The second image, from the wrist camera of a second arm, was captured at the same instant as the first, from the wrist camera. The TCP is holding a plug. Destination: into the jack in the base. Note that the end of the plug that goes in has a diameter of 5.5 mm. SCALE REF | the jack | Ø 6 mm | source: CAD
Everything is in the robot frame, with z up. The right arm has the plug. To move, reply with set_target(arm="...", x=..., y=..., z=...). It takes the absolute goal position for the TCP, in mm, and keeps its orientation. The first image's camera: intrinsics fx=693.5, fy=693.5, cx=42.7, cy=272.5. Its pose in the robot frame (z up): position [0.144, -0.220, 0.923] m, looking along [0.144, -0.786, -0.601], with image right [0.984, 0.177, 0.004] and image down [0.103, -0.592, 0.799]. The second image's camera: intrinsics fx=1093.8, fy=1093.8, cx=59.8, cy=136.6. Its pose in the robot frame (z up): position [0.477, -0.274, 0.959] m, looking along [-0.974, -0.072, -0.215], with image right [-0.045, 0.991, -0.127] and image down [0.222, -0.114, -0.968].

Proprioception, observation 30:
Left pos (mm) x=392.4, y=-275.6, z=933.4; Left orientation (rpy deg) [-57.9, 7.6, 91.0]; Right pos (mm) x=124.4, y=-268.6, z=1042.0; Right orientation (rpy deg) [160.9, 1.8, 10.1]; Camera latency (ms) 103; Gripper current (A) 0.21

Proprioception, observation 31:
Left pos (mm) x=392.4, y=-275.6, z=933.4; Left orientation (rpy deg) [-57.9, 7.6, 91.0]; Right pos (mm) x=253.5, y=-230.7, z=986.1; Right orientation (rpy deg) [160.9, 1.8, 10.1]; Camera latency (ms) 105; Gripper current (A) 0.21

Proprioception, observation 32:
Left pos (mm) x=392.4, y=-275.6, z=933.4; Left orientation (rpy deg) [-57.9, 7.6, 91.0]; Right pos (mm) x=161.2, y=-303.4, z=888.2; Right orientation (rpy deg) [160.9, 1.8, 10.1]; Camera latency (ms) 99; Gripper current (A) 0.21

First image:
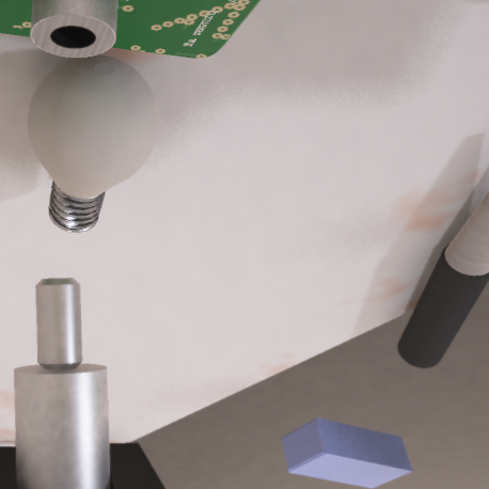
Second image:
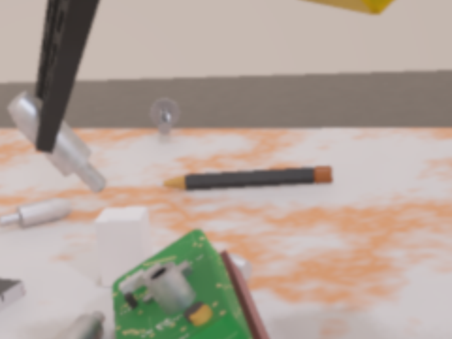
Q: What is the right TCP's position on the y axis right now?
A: -303.4
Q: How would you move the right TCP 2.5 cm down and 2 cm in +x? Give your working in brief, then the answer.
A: Now at x=161.2, y=-303.4, z=888.2
Move by x=20.0, y=0.0, z=-25.0
x: 161.2 + 20.0 = 181.2
y: -303.4 + 0.0 = -303.4
z: 888.2 - 25.0 = 863.2
Answer: set_target(arm="right", x=181.2, y=-303.4, z=863.2)
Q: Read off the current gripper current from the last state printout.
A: 0.21 A
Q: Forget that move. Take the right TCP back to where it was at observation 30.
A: set_target(arm="right", x=124.4, y=-268.6, z=1042.0)
